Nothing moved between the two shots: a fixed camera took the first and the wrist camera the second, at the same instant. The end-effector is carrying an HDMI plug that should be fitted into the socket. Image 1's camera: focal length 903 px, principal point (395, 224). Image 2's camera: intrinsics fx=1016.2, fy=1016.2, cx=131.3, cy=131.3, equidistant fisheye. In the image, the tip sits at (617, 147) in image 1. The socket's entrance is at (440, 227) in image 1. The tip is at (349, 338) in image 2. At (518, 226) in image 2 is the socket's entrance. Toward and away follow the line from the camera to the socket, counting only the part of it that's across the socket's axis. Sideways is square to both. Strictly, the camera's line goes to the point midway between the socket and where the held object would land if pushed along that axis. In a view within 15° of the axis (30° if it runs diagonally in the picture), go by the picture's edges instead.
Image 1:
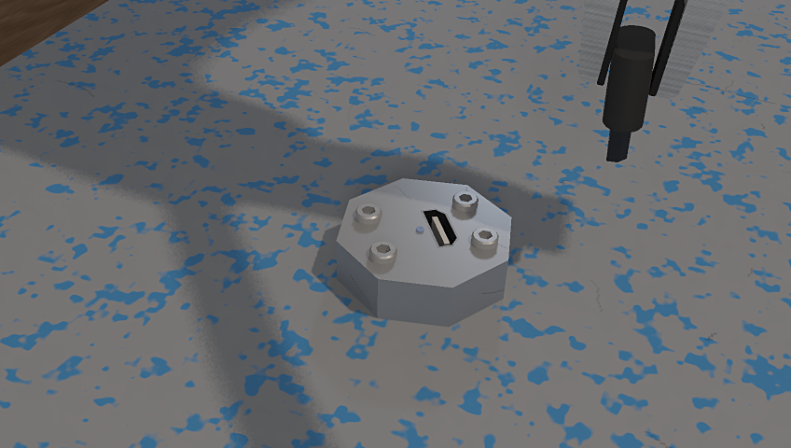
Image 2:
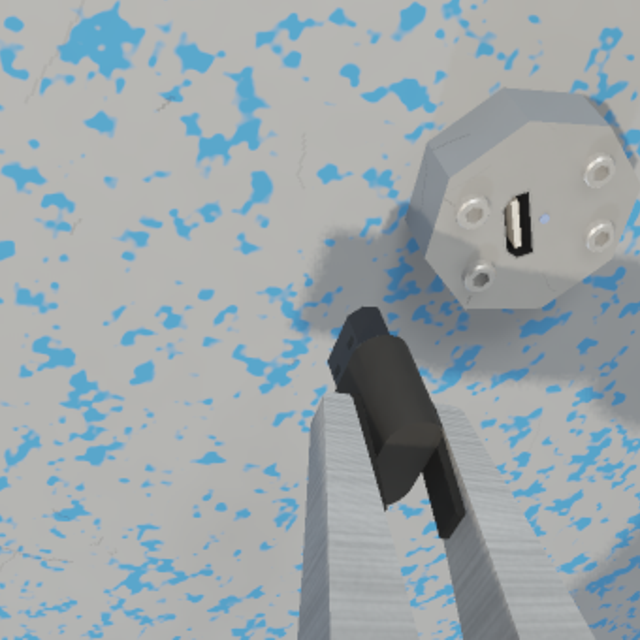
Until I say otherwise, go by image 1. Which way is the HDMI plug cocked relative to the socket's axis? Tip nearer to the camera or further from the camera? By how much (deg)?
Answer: Nearer, 2°

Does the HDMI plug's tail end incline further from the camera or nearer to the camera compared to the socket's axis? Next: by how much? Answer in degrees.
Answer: Further, 2°
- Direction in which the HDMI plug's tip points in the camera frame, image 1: [0.00, 0.82, 0.57]
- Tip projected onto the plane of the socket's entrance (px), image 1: (599, 233)

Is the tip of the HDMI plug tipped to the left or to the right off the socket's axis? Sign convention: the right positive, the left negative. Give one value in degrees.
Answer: 2

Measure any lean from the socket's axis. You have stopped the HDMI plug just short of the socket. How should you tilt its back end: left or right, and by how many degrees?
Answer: Right, 2°

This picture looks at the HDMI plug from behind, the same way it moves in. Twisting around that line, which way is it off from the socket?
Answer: Clockwise.

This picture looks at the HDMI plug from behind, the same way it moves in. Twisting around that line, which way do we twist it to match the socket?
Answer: Counterclockwise.

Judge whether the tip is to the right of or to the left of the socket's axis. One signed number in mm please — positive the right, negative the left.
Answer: 39
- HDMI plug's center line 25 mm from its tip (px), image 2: (395, 459)
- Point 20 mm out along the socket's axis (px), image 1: (445, 160)
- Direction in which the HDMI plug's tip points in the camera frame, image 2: [-0.11, -0.53, 0.84]
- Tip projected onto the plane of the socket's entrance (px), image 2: (314, 243)
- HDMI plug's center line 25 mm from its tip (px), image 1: (634, 47)
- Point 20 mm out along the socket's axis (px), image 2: (561, 294)
